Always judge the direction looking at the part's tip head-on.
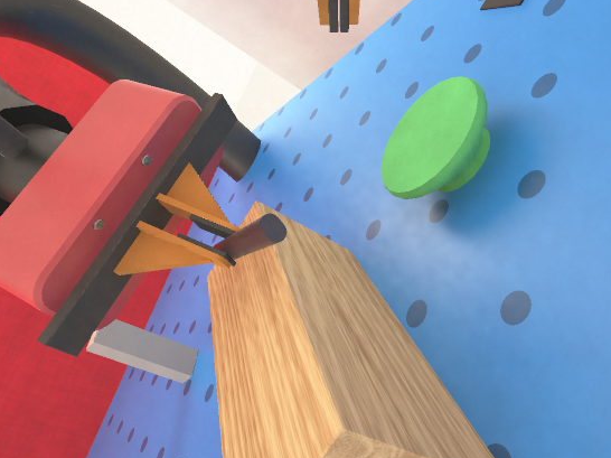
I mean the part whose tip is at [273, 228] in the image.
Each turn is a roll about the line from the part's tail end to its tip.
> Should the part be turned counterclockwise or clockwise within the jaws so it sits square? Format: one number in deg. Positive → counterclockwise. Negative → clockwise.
19

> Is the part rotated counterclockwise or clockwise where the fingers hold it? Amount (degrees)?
19° clockwise
